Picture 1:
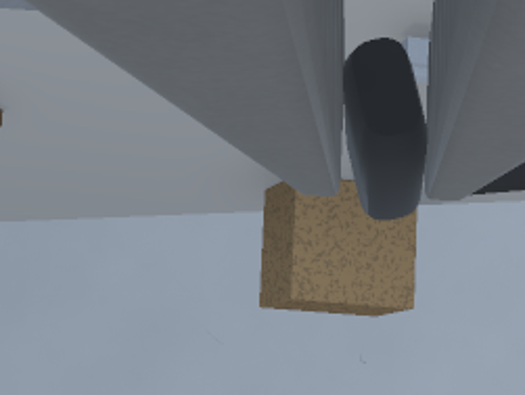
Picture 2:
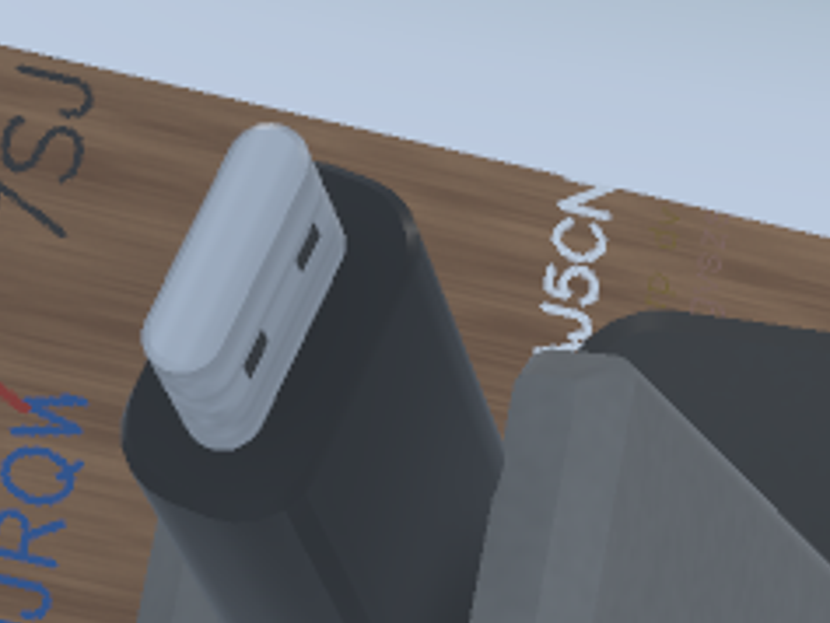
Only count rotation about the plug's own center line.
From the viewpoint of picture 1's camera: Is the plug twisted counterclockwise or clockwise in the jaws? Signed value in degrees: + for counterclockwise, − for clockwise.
15
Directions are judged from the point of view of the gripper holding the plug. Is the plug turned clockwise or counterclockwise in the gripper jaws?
Counterclockwise
